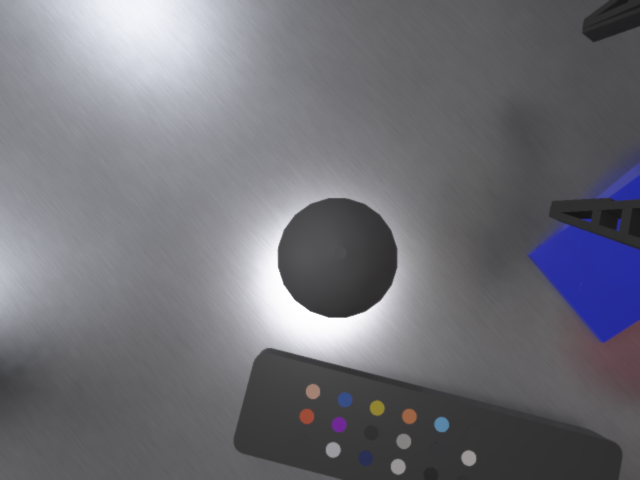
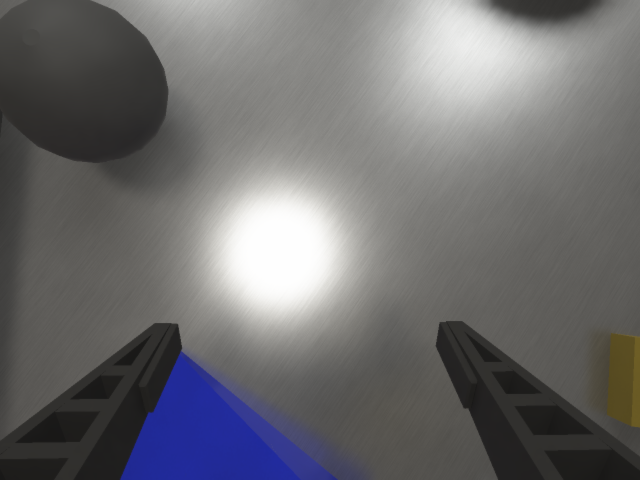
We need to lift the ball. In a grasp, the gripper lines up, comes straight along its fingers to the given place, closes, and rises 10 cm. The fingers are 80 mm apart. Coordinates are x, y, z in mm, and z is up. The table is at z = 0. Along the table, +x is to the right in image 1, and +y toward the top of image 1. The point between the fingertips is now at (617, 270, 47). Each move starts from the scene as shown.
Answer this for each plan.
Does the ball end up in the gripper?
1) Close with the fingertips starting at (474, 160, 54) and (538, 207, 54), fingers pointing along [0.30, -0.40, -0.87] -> No
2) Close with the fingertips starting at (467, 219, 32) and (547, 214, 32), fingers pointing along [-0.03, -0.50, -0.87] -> Yes
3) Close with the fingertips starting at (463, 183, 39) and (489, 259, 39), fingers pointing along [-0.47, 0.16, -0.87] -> No
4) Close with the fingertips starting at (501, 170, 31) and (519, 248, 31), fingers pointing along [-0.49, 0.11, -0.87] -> Yes
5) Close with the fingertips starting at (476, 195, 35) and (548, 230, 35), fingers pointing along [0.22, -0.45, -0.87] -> Yes
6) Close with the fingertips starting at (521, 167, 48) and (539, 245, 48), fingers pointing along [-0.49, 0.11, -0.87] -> No
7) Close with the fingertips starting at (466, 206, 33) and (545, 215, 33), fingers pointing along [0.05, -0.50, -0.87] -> Yes
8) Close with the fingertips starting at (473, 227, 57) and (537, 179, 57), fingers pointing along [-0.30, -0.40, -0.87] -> No
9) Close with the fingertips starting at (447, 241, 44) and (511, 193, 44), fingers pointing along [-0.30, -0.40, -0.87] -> No
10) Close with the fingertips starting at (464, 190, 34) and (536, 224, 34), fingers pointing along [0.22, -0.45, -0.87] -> Yes
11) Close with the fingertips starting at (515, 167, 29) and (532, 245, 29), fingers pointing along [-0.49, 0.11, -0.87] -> Yes
